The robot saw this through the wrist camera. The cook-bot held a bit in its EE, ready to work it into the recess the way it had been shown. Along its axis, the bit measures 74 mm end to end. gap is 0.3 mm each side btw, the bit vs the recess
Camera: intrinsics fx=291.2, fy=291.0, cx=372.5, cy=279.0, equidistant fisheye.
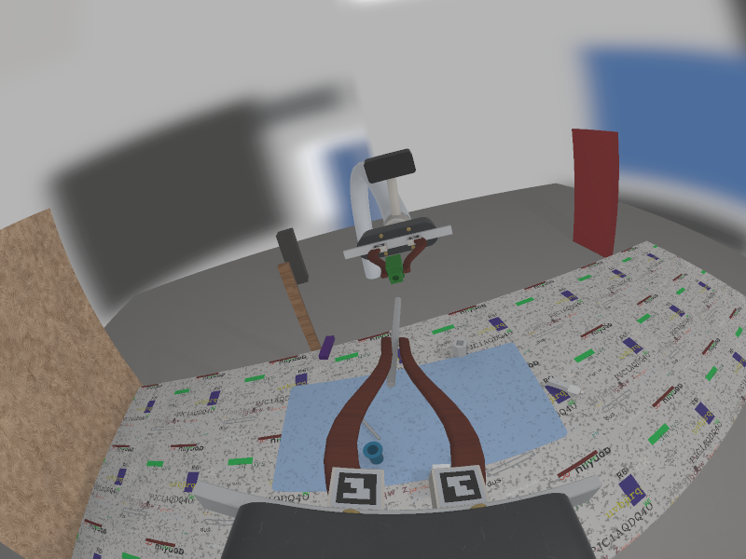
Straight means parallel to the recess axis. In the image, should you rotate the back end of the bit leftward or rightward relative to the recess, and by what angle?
Rightward, 5°

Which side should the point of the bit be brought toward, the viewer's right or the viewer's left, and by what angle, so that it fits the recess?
The viewer's left, 5°
